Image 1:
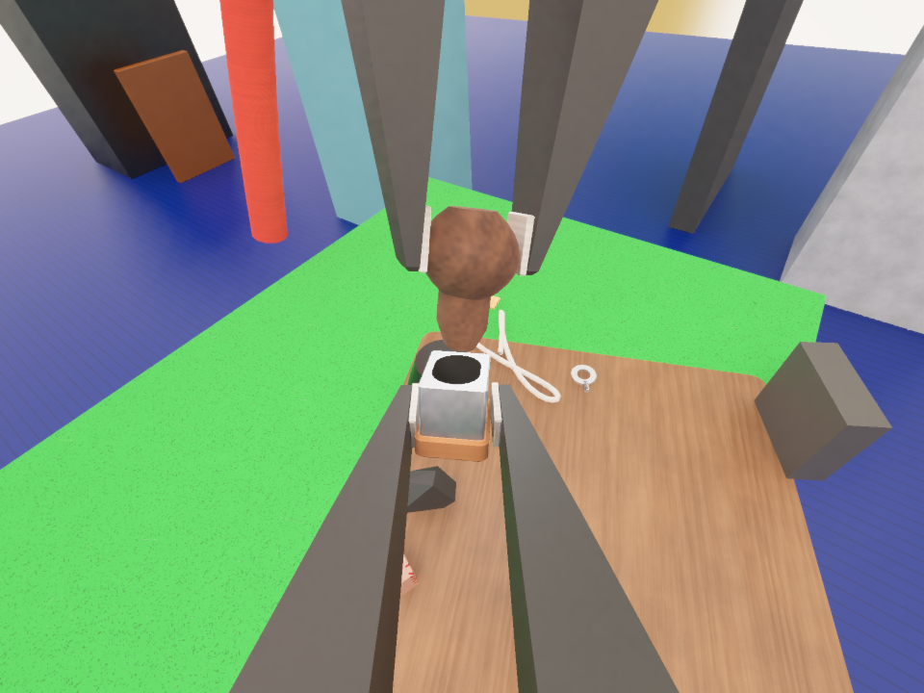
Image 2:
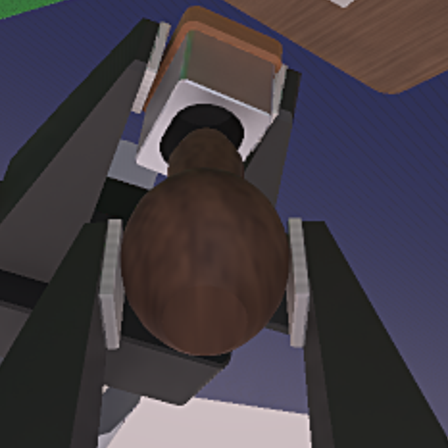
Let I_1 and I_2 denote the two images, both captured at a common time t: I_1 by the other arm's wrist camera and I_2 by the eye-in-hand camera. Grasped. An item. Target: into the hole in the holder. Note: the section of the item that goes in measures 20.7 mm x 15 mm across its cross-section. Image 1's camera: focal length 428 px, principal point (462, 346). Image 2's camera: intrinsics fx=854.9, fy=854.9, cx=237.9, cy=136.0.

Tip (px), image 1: (459, 344)
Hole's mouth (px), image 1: (457, 368)
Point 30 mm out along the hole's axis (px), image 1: (459, 281)
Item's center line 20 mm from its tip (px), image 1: (465, 285)
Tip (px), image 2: (206, 153)
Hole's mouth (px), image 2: (201, 141)
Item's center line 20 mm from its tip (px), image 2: (205, 221)
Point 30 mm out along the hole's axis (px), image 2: (186, 247)
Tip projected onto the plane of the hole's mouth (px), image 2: (209, 129)
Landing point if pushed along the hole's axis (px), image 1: (458, 363)
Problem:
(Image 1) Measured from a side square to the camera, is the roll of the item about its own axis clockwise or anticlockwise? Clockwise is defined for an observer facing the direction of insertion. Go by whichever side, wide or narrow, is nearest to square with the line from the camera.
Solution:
Anticlockwise
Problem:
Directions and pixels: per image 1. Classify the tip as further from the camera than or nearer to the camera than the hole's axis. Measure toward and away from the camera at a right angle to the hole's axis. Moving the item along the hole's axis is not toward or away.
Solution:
Further
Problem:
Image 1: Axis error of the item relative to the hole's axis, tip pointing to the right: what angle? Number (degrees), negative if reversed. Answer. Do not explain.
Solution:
-4
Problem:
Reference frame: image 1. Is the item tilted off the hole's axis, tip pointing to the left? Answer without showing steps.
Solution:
Yes
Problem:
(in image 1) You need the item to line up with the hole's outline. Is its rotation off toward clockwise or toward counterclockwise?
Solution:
It's off toward counterclockwise.
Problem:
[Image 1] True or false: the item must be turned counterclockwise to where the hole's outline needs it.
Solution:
False
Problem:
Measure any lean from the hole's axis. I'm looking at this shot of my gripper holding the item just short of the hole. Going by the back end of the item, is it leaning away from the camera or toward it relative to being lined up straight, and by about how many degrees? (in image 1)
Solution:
Away from the camera, 4°
